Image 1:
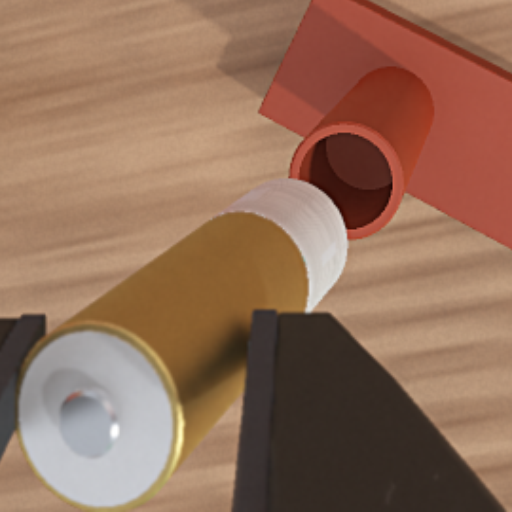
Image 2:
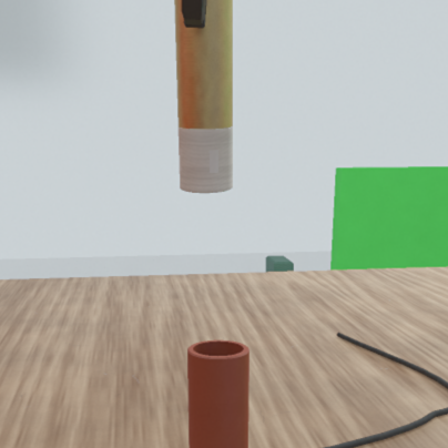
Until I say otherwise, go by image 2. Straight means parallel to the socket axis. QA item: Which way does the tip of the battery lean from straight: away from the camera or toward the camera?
The tip leans 6° away from the camera.
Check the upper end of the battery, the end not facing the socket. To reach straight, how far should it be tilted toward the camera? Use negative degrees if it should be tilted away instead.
-6°
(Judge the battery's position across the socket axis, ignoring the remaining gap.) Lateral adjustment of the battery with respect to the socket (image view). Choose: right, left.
Right
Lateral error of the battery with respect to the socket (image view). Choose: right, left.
Left
